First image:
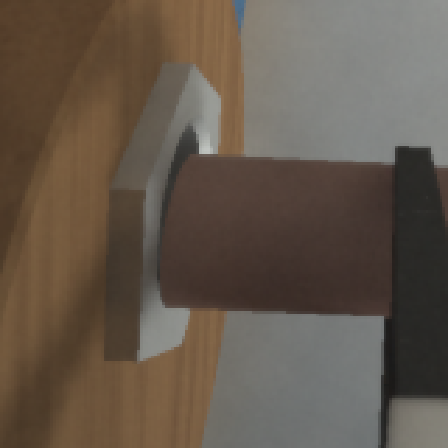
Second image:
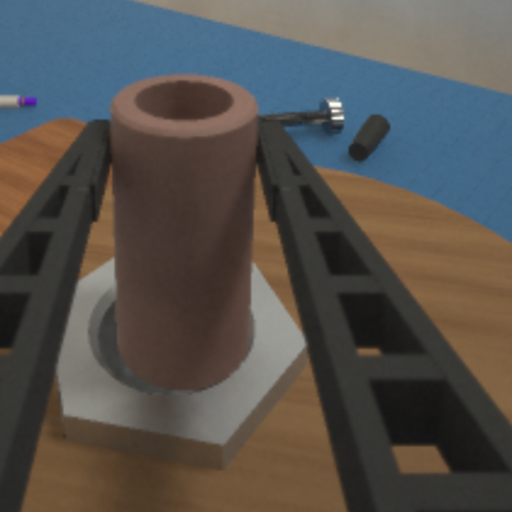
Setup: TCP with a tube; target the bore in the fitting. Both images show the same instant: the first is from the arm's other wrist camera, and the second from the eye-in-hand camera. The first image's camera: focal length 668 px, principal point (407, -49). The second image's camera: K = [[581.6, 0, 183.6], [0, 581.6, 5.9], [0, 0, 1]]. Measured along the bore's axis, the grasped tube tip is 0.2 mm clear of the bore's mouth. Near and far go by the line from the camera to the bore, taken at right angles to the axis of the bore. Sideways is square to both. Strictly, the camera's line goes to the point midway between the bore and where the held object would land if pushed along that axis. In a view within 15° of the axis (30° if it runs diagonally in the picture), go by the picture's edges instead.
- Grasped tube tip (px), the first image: (183, 227)
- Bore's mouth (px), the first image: (187, 206)
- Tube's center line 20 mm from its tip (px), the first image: (286, 232)
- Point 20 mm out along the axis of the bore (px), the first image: (288, 211)
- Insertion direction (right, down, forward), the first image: [-1.00, -0.06, -0.04]
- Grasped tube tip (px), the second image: (183, 332)
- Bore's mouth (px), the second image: (171, 321)
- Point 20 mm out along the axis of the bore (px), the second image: (171, 241)
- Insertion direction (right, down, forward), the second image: [0.00, 0.97, 0.24]
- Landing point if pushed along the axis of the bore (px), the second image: (183, 333)
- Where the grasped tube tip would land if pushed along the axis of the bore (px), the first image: (182, 227)

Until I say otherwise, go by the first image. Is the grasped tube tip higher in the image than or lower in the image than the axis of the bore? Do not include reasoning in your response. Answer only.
Lower
